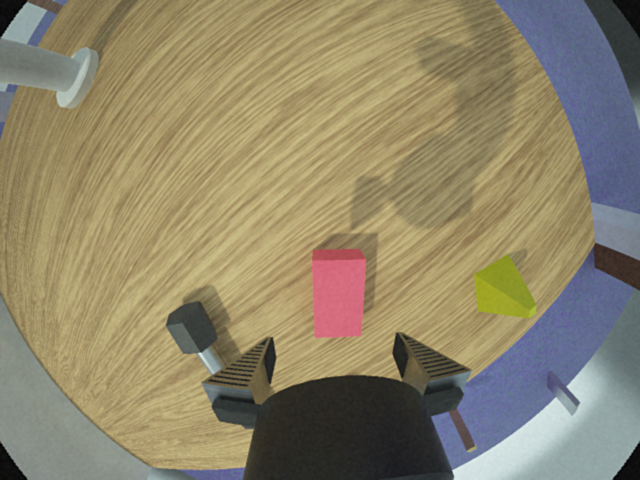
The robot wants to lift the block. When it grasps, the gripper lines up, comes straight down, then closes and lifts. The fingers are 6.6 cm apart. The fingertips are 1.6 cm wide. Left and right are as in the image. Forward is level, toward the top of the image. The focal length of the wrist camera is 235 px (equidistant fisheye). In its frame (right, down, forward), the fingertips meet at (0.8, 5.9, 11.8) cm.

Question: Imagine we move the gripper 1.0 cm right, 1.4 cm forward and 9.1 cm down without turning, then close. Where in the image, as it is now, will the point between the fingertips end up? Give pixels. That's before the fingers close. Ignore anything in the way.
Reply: (340, 265)

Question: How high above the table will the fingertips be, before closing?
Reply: 0.9 cm

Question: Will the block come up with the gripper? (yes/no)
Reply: yes

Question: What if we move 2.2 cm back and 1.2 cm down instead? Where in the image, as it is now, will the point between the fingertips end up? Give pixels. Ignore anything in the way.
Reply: (332, 360)

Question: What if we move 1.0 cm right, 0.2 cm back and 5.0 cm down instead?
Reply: (344, 304)

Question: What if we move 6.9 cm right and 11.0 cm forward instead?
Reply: (477, 142)

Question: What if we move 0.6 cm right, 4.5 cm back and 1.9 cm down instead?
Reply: (340, 376)
